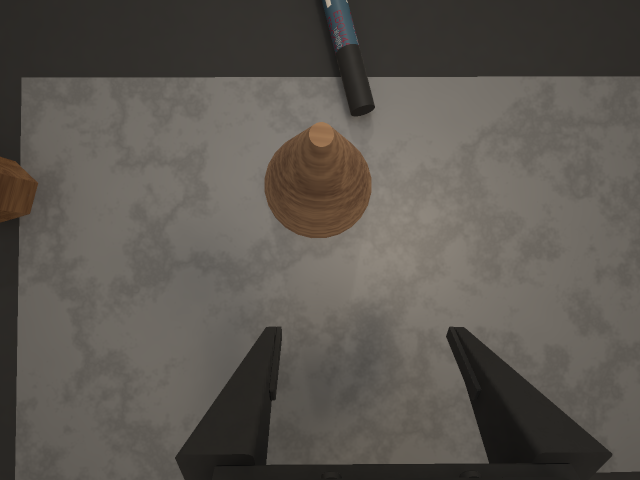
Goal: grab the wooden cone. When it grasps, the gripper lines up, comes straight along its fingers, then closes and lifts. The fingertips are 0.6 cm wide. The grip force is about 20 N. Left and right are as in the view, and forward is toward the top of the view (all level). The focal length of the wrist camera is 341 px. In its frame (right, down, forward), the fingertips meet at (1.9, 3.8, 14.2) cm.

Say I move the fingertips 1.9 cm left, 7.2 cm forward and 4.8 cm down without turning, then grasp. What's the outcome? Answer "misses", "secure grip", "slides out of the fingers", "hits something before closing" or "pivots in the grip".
secure grip
